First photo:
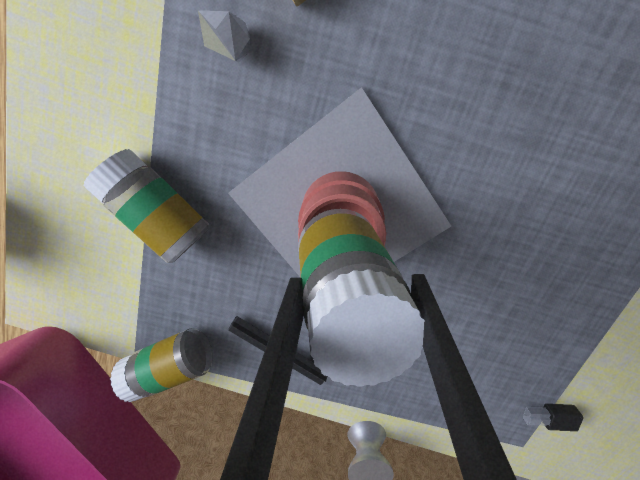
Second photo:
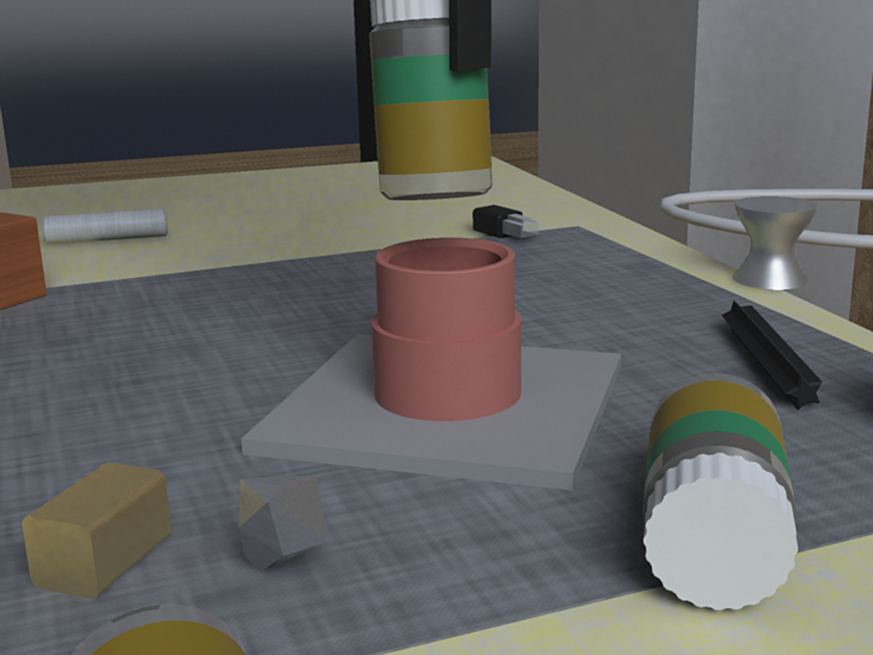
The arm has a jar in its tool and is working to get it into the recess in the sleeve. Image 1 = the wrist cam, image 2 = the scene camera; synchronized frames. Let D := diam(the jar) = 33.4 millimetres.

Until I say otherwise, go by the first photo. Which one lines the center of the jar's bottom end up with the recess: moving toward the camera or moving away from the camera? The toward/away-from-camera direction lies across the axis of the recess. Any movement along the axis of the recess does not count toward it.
Away

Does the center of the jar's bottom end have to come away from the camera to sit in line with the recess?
Yes

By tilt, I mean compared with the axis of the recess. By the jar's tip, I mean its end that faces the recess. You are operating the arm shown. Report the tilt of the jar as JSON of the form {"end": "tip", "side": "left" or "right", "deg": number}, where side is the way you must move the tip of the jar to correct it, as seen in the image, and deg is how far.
{"end": "tip", "side": "right", "deg": 7}

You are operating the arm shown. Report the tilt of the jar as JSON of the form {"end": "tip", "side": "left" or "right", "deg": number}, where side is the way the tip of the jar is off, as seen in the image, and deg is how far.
{"end": "tip", "side": "left", "deg": 7}

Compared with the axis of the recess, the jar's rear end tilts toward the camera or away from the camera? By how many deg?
4 degrees away

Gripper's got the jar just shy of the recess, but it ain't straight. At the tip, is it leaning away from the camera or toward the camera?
Toward

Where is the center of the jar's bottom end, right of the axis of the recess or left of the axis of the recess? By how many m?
0.002 m left

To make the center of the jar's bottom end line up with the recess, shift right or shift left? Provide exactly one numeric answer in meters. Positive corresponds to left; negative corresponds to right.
-0.002

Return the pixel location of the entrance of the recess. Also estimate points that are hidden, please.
(342, 237)

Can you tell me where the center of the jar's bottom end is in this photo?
(337, 243)

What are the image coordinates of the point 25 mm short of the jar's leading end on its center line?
(346, 273)

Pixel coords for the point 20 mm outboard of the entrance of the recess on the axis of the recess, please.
(342, 254)

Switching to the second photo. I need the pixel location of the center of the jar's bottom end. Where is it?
(436, 196)

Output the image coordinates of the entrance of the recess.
(444, 253)

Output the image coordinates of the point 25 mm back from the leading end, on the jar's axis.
(431, 110)

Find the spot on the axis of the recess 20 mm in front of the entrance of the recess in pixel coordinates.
(443, 189)

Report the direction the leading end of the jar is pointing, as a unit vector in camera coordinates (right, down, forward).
[0.06, 0.98, 0.18]

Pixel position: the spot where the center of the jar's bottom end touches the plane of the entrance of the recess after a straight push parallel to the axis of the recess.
(438, 257)

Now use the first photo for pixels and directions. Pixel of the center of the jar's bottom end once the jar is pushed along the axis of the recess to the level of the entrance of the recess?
(336, 228)

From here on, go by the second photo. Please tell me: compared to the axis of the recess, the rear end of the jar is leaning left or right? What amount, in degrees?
2 degrees left

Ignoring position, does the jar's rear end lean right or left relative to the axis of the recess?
Left
